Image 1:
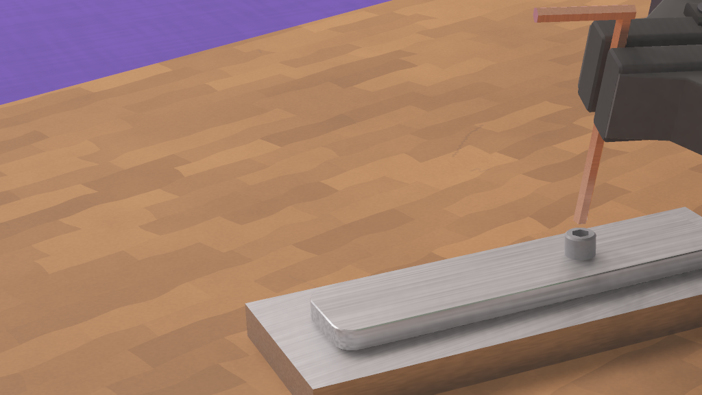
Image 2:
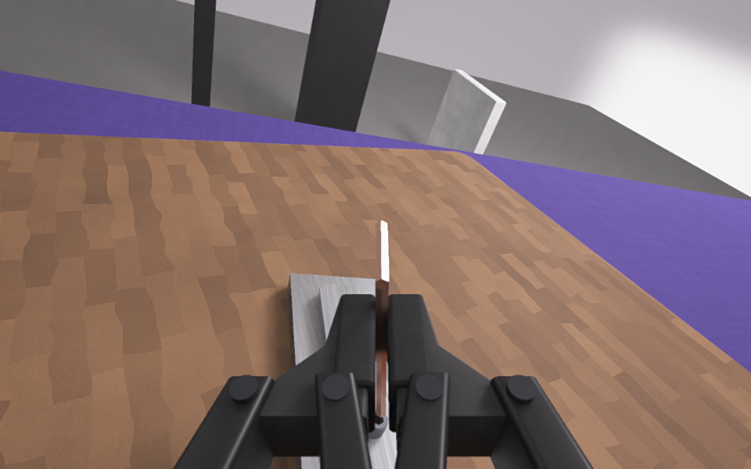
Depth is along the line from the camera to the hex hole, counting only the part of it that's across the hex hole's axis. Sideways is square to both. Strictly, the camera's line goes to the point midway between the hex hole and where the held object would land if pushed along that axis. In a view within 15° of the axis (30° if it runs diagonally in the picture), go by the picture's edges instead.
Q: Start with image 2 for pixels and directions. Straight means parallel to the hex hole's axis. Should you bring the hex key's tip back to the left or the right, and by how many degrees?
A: The left, 13.0°
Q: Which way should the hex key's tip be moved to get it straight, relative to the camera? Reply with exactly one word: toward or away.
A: toward
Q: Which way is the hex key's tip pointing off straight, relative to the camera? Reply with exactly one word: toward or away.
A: away
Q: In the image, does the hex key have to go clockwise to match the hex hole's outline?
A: No.
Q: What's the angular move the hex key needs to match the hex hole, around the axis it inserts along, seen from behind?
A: 11.8 degrees counterclockwise
